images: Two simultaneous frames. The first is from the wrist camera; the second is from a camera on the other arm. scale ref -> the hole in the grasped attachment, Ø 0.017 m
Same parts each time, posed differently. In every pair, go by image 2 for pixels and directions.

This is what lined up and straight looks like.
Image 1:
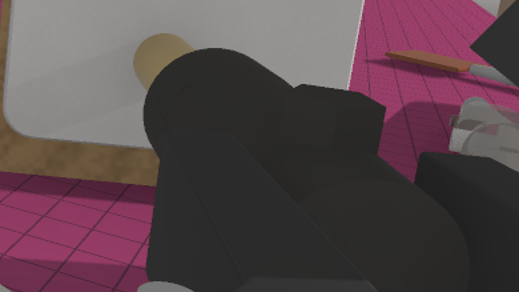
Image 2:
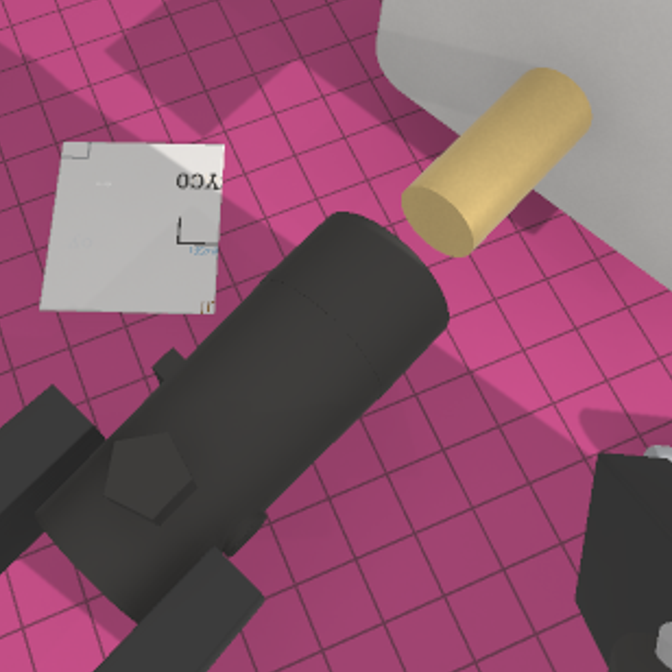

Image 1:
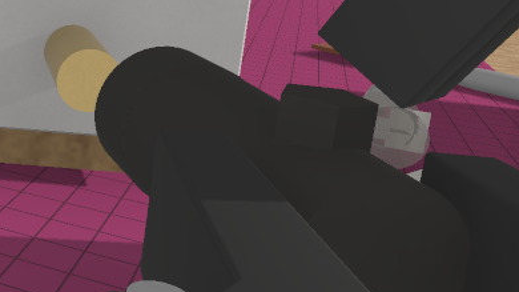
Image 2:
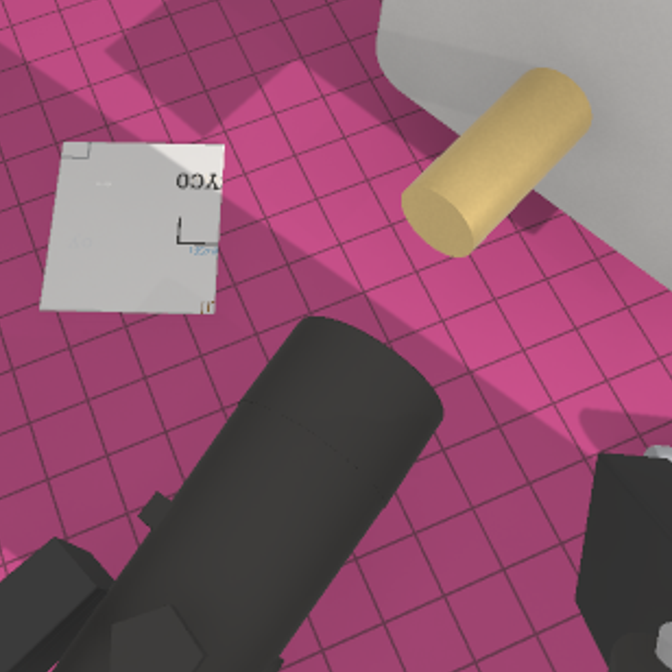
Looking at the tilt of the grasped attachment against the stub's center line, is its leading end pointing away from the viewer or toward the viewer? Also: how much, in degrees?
2° away

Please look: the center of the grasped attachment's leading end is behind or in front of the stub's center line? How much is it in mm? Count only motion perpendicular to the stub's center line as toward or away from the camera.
3 mm in front

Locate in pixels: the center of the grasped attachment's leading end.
[369, 370]

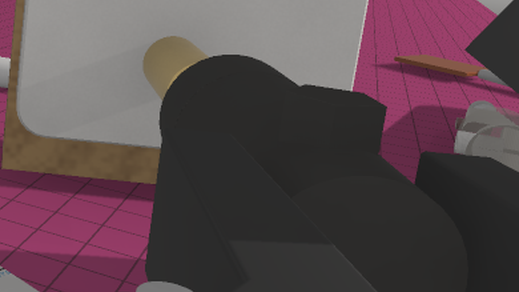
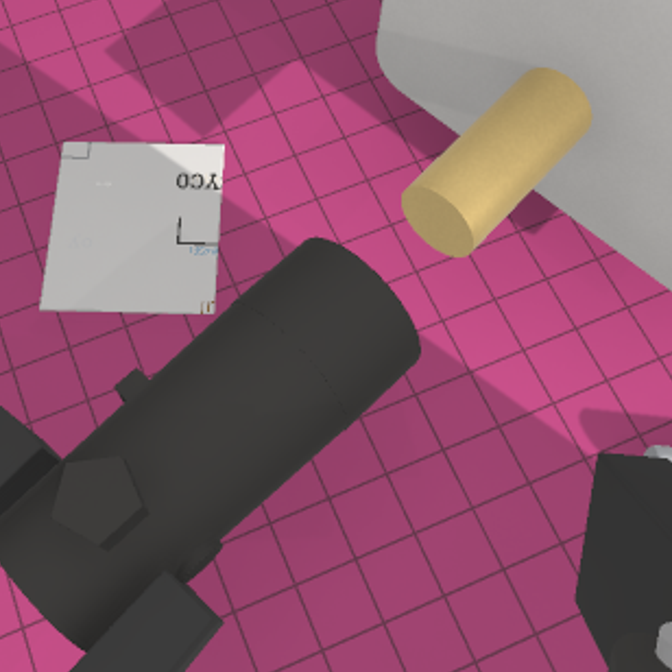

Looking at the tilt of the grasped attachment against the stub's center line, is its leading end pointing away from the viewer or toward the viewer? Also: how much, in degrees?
0°

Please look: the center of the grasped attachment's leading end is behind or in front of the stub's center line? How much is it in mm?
1 mm in front

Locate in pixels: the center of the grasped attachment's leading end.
[359, 302]

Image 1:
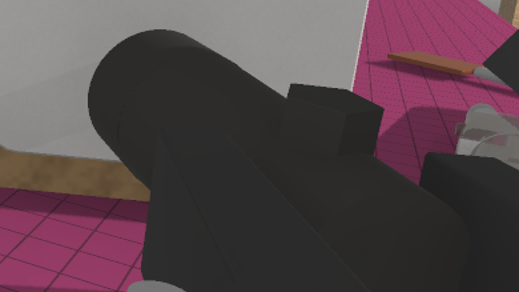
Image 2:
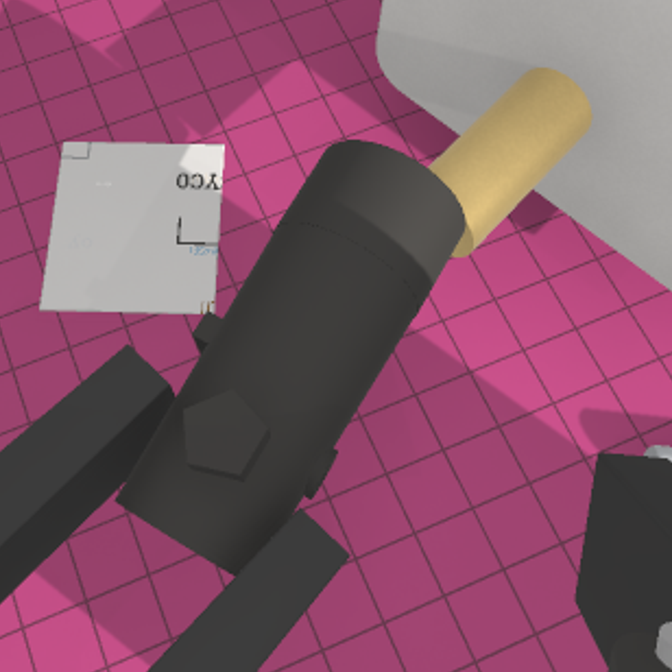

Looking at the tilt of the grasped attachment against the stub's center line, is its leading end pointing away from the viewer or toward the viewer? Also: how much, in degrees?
0°

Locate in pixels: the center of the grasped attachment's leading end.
[392, 194]

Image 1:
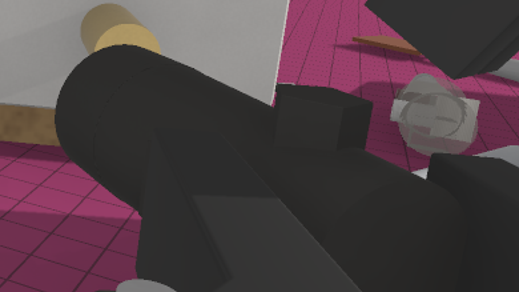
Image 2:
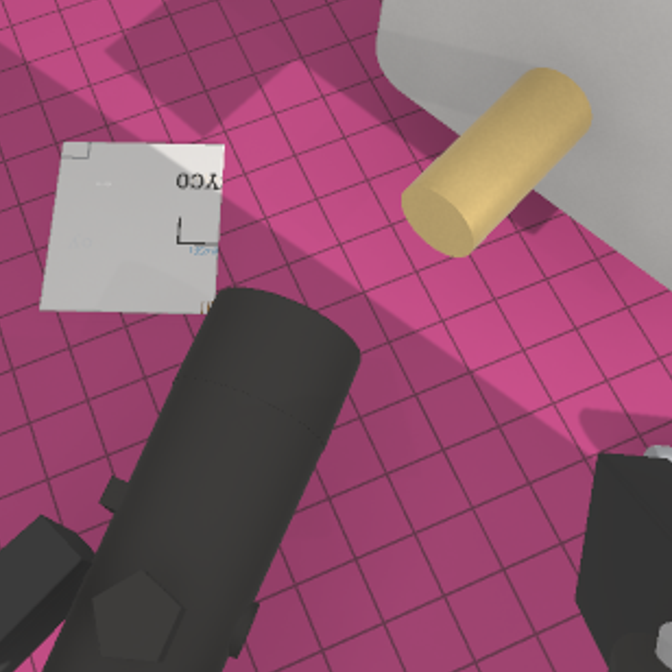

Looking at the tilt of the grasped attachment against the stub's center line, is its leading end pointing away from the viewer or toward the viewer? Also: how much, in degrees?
5° away

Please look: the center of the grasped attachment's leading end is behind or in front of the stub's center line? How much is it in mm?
6 mm behind

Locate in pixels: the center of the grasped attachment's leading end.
[287, 330]
